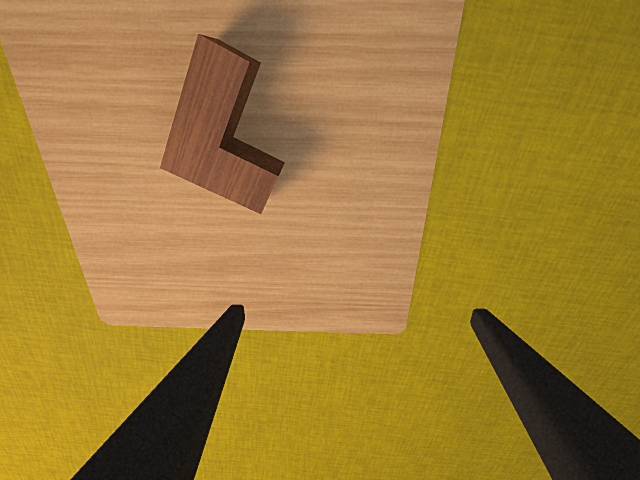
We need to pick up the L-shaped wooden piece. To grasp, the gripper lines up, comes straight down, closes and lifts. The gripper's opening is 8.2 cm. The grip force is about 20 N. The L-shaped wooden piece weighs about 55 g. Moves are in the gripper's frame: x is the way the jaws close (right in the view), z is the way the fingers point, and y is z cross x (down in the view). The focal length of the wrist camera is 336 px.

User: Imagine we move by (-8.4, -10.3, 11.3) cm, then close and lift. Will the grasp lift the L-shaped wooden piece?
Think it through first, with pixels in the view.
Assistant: Open fingertips: (113, 17) and (268, 17)
Their height above the table: 1.0 cm
Way in: clear.
Between the pads: nothing. They close 0.5 cm to the side of it.
Answer: No.

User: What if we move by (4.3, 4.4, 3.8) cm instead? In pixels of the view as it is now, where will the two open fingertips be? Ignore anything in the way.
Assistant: (351, 332) and (510, 335)

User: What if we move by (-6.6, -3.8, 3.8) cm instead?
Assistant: (96, 178) and (293, 180)
